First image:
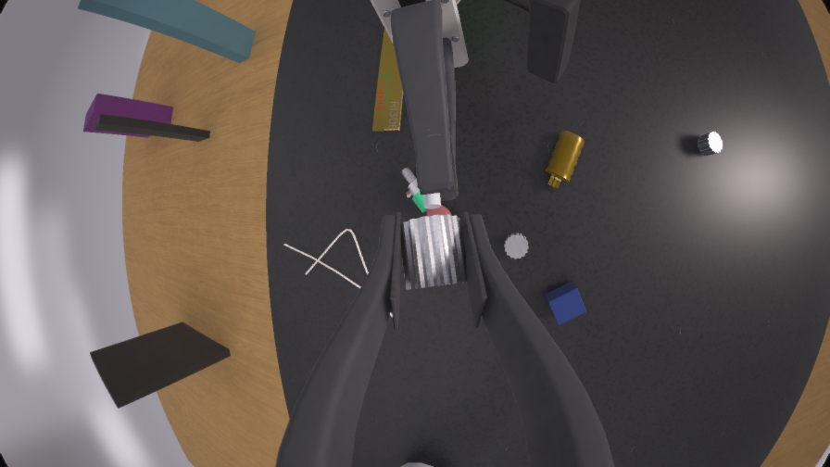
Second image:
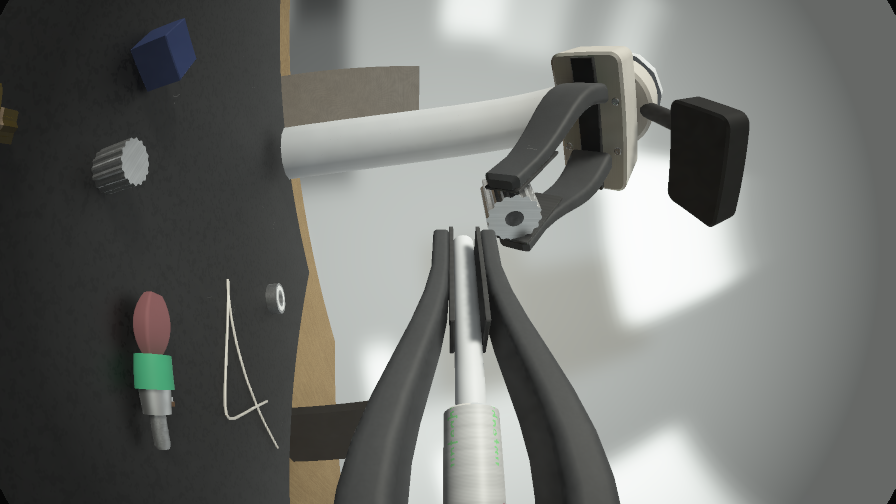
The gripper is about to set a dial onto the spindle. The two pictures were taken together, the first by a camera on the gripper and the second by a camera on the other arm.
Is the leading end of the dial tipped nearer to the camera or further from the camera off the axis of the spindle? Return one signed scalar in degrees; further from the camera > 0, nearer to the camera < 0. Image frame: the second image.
4
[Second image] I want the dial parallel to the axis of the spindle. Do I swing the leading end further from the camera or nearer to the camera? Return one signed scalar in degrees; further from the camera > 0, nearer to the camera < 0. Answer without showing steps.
-4
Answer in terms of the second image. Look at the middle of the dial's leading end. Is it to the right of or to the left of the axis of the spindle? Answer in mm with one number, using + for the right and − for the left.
21
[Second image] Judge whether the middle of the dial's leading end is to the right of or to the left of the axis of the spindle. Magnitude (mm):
Right, 21 mm
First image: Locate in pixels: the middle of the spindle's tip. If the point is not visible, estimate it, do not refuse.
(432, 206)
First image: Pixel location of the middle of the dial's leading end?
(429, 223)
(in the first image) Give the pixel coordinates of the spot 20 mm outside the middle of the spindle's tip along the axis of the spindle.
(435, 251)
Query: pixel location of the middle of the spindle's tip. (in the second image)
(462, 243)
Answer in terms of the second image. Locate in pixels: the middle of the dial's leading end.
(514, 218)
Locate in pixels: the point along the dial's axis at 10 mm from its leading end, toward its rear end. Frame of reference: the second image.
(510, 204)
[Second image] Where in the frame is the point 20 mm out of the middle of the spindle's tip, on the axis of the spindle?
(461, 213)
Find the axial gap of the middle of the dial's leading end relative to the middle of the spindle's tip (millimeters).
12 mm
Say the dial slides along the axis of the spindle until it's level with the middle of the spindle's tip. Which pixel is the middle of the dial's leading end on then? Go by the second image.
(520, 237)
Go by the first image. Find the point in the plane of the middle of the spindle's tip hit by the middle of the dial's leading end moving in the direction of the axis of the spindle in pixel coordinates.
(427, 191)
